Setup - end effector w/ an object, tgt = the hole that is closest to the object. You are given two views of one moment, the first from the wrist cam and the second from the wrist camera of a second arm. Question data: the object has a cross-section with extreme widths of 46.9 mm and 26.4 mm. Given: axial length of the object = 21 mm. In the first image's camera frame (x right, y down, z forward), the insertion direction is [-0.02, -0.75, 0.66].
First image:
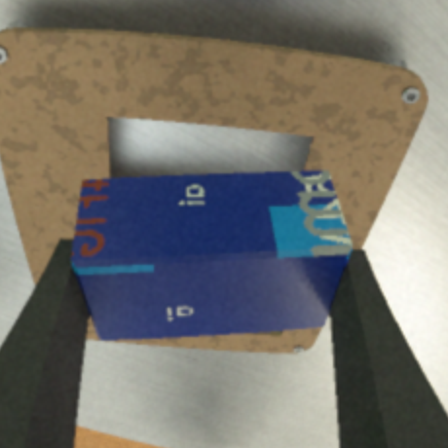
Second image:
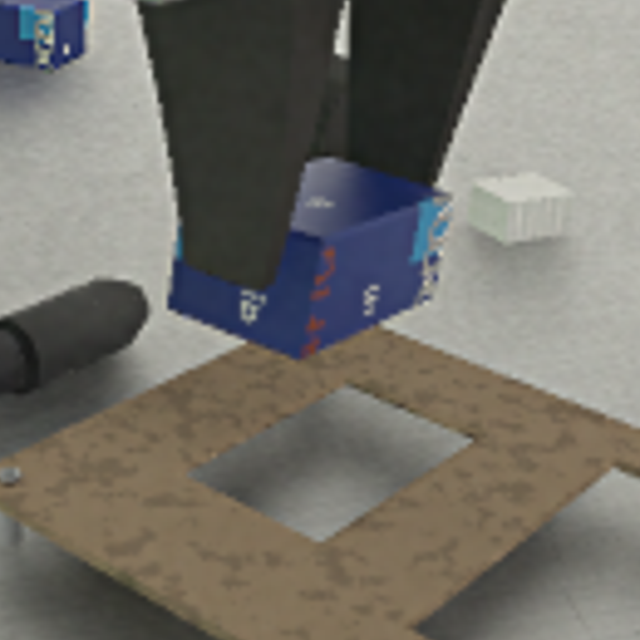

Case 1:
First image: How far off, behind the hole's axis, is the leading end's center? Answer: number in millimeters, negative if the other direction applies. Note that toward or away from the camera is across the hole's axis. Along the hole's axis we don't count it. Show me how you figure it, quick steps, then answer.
The first image: leading end at (206, 218), hole at (205, 174)
The second image: leading end at (304, 306), hole at (335, 449)
Let g be the gap along the axis, d the offset away from the first image's camera, and s the offset to the right in the first image
s ≈ 0.7 mm
In the first image it looks 9.0 mm out along the axis: 0.67 g + 0.74 d = 9.0
In the second image it looks 23.8 mm out along the axis: 0.87 g - 0.24 d + 0.43 s = 23.8
Solving: g = 24.3 mm, d = -9.8 mm
Answer: -9.8
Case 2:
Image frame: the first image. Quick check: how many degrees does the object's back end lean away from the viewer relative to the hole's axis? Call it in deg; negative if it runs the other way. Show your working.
Leading end at (206, 218)
20 mm back along its center line: (213, 299)
If it were straight, that would be at (202, 298)
The difference has a component of 0.6 px away from the viewer
At about 3.05 px/mm, that's 0.6 / 3.05 = 0.2 mm
Its back end leans asin(0.2 / 20) = 1° that way, so its leading end points toward the viewer
Answer: 1
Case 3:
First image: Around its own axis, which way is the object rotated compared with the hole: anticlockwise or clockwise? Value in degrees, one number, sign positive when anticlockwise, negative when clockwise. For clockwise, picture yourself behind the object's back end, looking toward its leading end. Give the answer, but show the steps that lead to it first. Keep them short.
Across its leading end, its midline runs from (97, 223) to (312, 213)
Matched to the hole, that would run from (96, 217) to (311, 219)
So it's rolled about 5° anticlockwise
Answer: 5
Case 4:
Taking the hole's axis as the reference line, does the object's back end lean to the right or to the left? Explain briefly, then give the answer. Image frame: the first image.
Leading end at (206, 218)
20 mm back along its center line: (213, 299)
If it were straight, that would be at (202, 298)
The difference has a component of 11.1 px to the right
At about 5.5 px/mm, that's 11.1 / 5.5 = 2.0 mm
Its back end leans asin(2.0 / 20) = 6° that way, so its leading end points to the left
Answer: Right
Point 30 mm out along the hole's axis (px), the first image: (199, 269)
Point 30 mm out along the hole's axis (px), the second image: (354, 295)
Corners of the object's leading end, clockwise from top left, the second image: (172, 312), (309, 261), (426, 301), (298, 361)
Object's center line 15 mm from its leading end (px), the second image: (319, 225)
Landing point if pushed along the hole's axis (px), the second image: (291, 427)
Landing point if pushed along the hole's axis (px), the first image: (210, 144)
